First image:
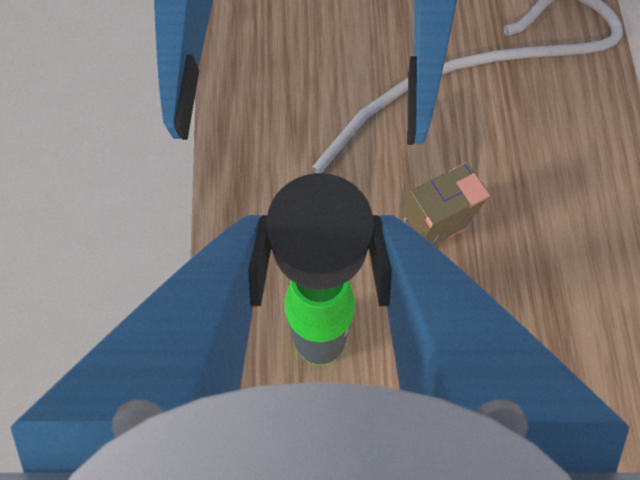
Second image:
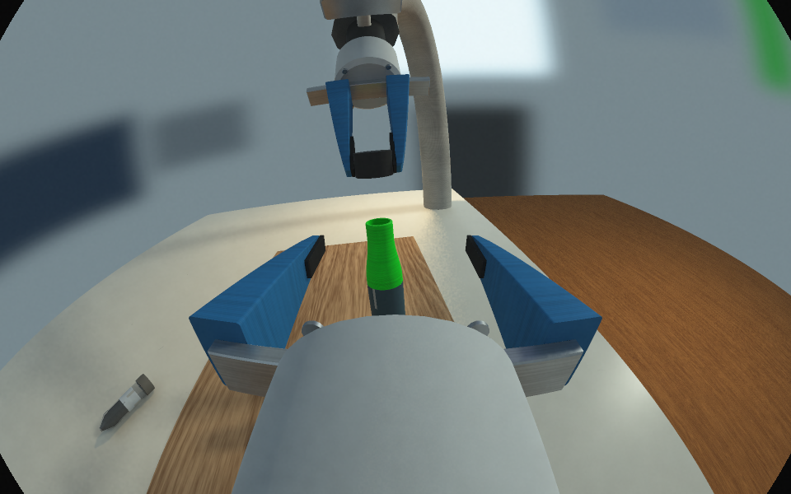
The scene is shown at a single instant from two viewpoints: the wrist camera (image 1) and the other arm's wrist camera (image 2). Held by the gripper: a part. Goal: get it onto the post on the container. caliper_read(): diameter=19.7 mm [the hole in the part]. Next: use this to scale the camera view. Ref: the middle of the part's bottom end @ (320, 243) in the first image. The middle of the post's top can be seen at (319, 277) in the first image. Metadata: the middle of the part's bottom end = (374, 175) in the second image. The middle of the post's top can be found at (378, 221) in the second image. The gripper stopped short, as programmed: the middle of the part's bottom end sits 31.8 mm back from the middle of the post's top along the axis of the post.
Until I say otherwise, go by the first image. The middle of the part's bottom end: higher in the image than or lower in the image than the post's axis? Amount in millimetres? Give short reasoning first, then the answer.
Leading end at (320, 243), post at (319, 277)
Gap along the axis ≈ 31.8 mm
Pushed straight on, it lands at (320, 274)
Its miss has a component of 3.6 px up in the image
Scale that way ≈ 3.14 px/mm
Offset = 3.6 / 3.14 = 1.1 mm
So: 1.1 mm higher

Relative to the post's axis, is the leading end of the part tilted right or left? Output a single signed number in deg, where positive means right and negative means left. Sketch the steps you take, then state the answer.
Leading end at (320, 243)
10 mm back along its center line: (320, 230)
If it were straight, that would be at (319, 230)
The difference has a component of 0.0 px right
At about 4.18 px/mm, that's 0.0 / 4.18 = 0.0 mm
Its upper end leans asin(0.0 / 10) = 0° that way
So: 0
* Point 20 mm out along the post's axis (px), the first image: (319, 260)
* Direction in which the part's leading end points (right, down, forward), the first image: [0.00, 0.31, 0.95]
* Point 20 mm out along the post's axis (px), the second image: (376, 193)
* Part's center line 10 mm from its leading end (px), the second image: (373, 160)
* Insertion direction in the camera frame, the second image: [0.07, 0.92, 0.38]
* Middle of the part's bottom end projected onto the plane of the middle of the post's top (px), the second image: (378, 222)

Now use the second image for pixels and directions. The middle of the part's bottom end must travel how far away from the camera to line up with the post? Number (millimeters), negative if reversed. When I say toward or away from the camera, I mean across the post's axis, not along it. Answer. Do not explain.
1.2

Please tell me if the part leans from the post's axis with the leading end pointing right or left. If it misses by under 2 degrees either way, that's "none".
none
